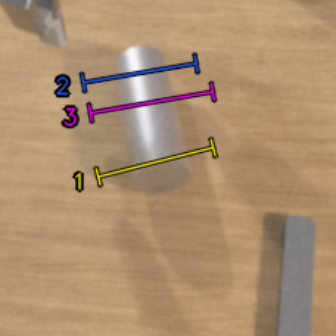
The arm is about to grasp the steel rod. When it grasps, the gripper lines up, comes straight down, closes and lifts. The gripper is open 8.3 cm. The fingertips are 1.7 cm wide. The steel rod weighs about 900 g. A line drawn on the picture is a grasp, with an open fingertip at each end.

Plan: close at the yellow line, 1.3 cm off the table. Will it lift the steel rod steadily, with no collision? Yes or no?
No
